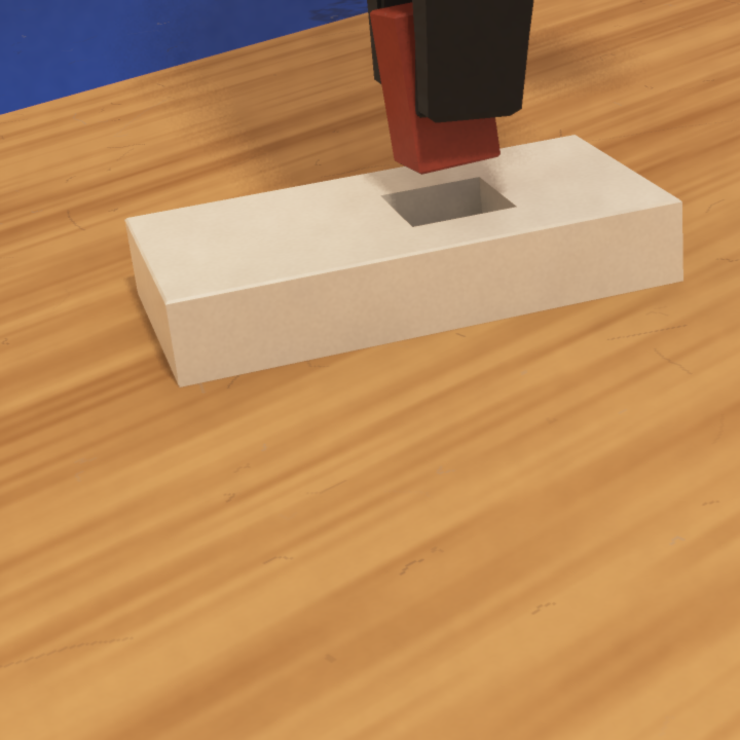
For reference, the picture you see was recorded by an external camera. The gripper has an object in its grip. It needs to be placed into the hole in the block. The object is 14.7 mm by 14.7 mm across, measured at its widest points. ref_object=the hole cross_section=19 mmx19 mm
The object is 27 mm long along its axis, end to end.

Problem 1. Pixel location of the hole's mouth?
[447, 201]
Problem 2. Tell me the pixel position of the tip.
[446, 160]
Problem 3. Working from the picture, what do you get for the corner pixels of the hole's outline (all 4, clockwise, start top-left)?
[380, 195], [479, 176], [517, 206], [412, 227]
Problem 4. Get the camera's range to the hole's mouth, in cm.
27.4 cm
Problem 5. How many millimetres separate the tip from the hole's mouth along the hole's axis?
7.3 mm
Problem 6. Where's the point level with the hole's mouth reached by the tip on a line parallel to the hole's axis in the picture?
[450, 199]
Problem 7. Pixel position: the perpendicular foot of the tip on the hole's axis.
[443, 161]
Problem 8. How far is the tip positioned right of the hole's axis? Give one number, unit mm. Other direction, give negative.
0.5
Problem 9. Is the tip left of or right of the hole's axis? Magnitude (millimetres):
right, 0.5 mm
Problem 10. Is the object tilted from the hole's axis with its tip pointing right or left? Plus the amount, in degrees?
right, 4 degrees
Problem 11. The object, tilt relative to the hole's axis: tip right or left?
right
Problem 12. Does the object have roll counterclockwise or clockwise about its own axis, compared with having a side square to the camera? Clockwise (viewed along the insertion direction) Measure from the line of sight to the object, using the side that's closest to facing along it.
counterclockwise
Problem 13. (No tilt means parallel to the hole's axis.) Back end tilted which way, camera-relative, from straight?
Away from the camera.
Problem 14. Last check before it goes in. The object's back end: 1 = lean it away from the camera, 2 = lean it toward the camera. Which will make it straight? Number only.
2
